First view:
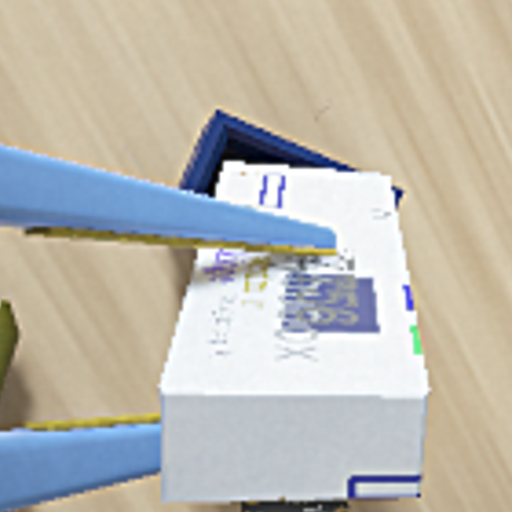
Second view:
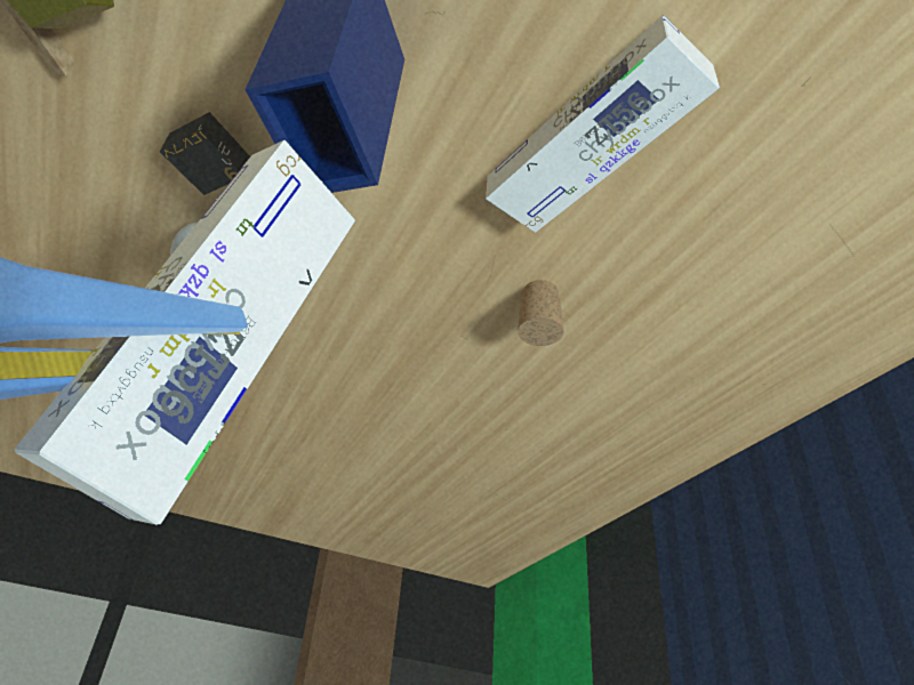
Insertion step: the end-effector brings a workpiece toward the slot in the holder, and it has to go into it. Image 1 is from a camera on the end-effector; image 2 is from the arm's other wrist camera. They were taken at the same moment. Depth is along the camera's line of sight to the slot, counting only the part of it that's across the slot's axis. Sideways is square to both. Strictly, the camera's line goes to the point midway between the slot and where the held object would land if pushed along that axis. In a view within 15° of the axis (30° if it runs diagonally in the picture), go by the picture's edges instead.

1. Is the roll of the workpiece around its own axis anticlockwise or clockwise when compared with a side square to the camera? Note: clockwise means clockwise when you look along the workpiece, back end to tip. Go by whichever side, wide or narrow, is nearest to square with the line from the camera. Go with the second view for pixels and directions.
Clockwise
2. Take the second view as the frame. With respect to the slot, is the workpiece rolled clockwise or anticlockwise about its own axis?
Anticlockwise
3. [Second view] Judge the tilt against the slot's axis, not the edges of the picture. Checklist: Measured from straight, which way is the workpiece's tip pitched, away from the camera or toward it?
The tip is pitched 11° toward the camera.
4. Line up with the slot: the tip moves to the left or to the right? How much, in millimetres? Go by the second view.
Left, 1.1 mm
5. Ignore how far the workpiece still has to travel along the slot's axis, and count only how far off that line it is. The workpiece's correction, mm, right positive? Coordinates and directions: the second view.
-1.1 mm
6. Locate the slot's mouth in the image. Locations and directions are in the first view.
(290, 207)
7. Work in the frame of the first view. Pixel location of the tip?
(307, 206)
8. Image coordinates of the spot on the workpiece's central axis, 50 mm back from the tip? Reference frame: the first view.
(302, 324)
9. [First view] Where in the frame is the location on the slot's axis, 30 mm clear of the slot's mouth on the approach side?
(311, 211)
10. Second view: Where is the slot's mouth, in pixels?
(315, 140)
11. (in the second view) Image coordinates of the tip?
(305, 187)
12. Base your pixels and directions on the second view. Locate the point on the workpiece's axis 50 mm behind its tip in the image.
(187, 350)
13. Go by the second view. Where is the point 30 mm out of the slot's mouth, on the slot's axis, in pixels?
(290, 220)
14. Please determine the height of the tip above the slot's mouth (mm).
17.9 mm
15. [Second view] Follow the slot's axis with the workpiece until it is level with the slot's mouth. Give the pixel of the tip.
(319, 141)
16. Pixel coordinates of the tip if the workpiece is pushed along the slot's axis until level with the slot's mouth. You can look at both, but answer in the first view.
(295, 204)
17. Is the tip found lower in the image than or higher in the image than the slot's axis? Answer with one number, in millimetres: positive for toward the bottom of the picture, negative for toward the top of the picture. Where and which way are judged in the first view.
-0.6
